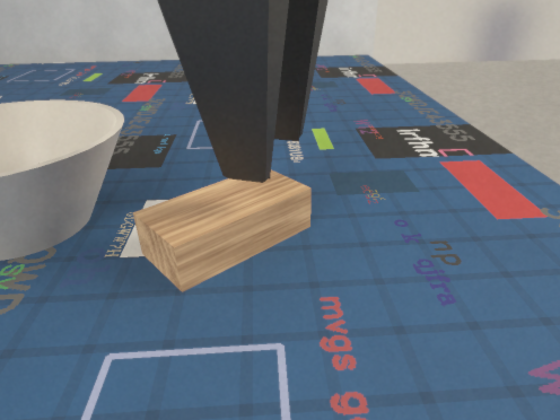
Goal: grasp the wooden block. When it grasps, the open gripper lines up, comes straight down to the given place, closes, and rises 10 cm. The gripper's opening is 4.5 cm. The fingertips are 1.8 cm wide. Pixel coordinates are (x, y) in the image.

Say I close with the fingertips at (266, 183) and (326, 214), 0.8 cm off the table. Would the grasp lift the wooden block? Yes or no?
Yes
